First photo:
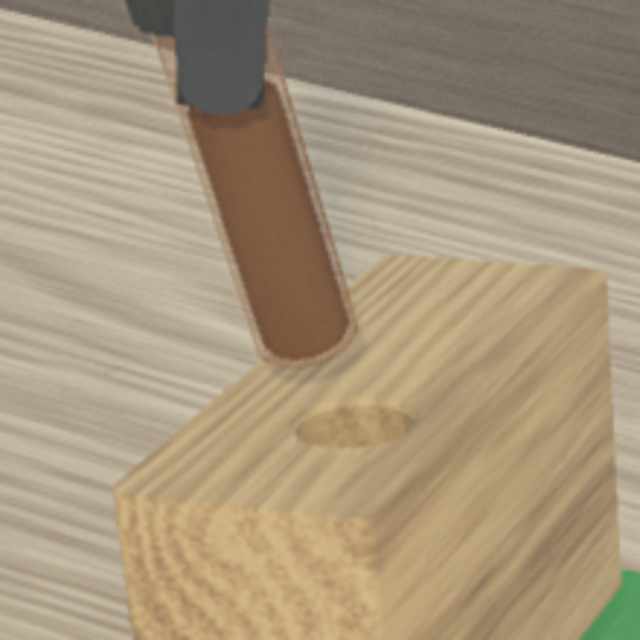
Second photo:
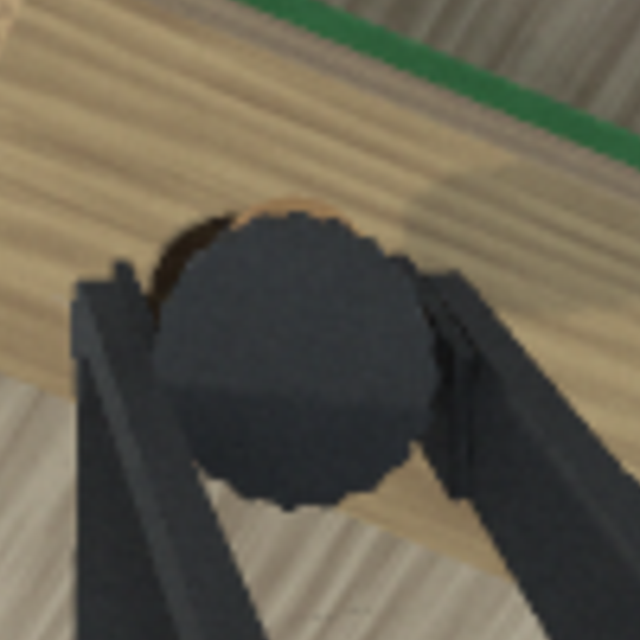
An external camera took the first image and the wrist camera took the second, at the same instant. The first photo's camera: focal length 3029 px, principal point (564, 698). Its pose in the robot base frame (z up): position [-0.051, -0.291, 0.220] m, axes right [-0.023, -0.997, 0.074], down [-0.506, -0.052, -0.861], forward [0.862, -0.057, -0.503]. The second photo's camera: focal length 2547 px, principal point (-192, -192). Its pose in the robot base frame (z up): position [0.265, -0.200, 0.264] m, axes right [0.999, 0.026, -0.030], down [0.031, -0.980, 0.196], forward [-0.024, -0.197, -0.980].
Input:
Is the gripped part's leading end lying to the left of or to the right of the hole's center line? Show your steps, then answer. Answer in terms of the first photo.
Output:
Tip at (309, 341), hole at (354, 421)
Gap along the axis ≈ 10.1 mm
Pushed straight in, it lands at (316, 415)
Its miss has a component of 37.3 px to the left
Scale that way ≈ 7.88 px/mm
Offset = 37.3 / 7.88 = 4.7 mm
Answer: Left

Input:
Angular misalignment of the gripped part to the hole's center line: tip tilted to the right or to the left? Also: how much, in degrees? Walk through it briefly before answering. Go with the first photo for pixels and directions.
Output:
Tip at (309, 341)
30 mm back along its center line: (243, 136)
If it were straight, that would be at (286, 109)
The difference has a component of 44.2 px to the left
At about 8.32 px/mm, that's 44.2 / 8.32 = 5.3 mm
Its back end leans asin(5.3 / 30) = 10° that way, so its tip points to the right
Answer: 10 degrees right

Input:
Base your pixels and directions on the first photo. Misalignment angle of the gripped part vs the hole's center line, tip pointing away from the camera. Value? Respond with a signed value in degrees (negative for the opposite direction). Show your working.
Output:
If it were straight, the gripped part would be seen about 69° from end-on
It's seen about 58° from end-on
Its back end leans 69 - 58 = 11° nearer to the camera, so its tip points further from the camera
Answer: 11

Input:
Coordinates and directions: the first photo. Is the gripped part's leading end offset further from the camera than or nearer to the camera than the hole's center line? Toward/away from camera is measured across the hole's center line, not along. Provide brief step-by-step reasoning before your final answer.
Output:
The first photo: tip at (309, 341), hole at (354, 421)
The second photo: tip at (295, 276), hole at (235, 302)
Let g be the gap along the axis, d the offset away from the first photo's camera, and s the offset to the right in the first photo
s ≈ -4.7 mm
In the first photo it looks 10.5 mm out along the axis: 0.93 g + 0.38 d = 10.5
In the second photo it looks 5.2 mm across the axis (right is positive): 0.84 d - 0.54 s = 5.2
Solving: g = 10.0 mm, d = 3.2 mm
Answer: Further
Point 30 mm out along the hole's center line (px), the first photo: (333, 194)
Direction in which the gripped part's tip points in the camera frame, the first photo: [0.21, 0.74, 0.64]
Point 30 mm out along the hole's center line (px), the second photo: (311, 409)
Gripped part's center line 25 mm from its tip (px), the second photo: (294, 305)
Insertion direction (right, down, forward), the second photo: [-0.02, -0.07, 1.00]
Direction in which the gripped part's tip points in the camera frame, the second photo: [0.19, 0.10, 0.98]
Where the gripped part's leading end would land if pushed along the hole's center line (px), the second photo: (270, 246)

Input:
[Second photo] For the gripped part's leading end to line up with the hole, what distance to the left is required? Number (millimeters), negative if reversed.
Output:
2.9

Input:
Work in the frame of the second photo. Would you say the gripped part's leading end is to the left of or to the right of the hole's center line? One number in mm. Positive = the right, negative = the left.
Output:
2.9
